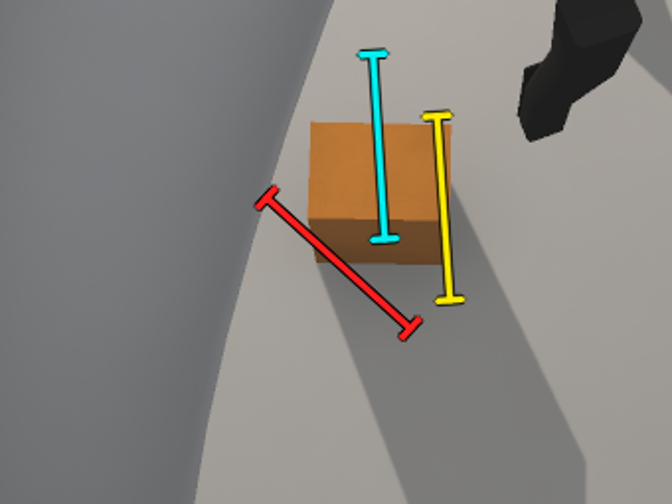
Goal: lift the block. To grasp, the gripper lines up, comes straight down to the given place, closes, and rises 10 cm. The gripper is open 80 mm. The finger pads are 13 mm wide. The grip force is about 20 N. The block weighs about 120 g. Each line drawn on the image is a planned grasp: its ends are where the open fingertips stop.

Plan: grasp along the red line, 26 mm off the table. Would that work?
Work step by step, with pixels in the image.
Open fingertips: [266, 197] and [410, 328]
Way in: clear.
The fingers overlap it by 36 mm from their tips.
They meet a corner or a slope.
That's too steep for friction to hold.
Answer: No
